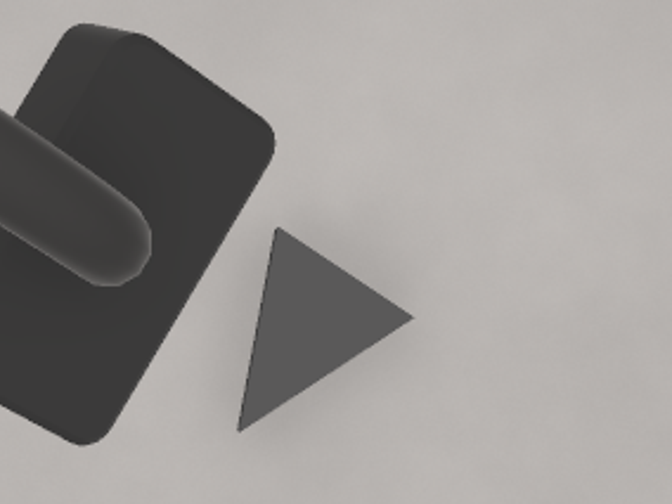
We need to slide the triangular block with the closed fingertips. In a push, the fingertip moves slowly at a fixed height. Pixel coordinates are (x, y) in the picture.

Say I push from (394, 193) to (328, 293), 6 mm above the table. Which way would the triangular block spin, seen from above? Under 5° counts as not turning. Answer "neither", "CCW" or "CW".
neither
